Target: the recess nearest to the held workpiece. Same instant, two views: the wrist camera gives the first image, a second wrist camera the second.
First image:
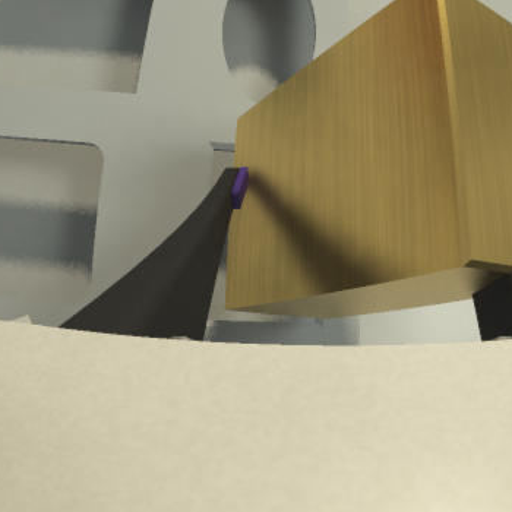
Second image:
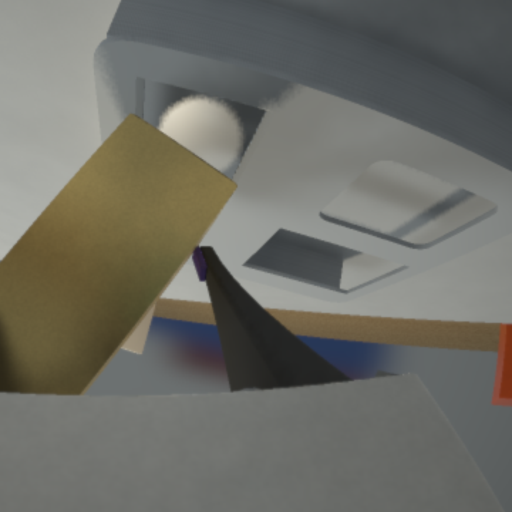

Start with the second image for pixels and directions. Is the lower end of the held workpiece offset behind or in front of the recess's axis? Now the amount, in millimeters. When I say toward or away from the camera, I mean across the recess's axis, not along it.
0.2 mm behind
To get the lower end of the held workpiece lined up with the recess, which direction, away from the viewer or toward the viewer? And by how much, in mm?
0.2 mm toward
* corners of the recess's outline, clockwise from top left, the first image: (213, 147), (314, 155), (316, 322), (206, 319)
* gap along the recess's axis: 15.8 mm
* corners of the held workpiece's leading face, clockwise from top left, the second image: (135, 114), (235, 182), (198, 241), (129, 191)
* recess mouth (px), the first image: (262, 233)
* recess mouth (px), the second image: (191, 146)
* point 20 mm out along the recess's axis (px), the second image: (178, 201)
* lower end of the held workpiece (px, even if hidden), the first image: (279, 220)
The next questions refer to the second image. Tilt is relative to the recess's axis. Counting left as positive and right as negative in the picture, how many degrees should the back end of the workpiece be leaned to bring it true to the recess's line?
-22°
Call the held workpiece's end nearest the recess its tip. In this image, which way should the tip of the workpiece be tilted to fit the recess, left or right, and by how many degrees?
Left, 22 degrees
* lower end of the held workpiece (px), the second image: (172, 187)
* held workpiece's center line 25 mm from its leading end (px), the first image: (331, 199)
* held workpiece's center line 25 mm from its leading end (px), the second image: (123, 249)
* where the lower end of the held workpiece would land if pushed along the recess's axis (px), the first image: (271, 233)
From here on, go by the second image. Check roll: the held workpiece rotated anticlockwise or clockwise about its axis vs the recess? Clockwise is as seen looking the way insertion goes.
clockwise
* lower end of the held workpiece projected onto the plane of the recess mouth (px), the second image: (183, 144)
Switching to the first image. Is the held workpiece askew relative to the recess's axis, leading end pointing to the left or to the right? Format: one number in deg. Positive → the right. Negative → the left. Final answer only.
-22
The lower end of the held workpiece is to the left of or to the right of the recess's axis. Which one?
right
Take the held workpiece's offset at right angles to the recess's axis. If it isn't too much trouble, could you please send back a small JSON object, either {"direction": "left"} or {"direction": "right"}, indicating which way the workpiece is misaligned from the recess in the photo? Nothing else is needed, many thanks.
{"direction": "right"}
